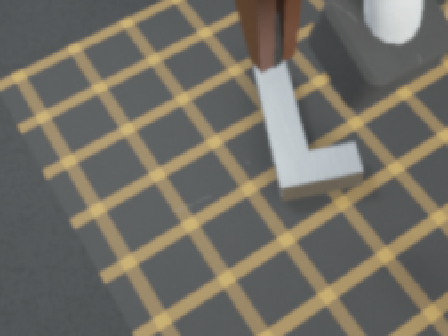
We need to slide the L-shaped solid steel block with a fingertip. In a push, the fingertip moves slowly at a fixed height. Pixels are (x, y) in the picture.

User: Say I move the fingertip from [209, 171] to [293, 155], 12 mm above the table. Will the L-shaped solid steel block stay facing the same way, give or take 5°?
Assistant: No

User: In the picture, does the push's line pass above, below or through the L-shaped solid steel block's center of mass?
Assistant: Below it

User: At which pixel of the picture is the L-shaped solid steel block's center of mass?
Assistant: [295, 137]
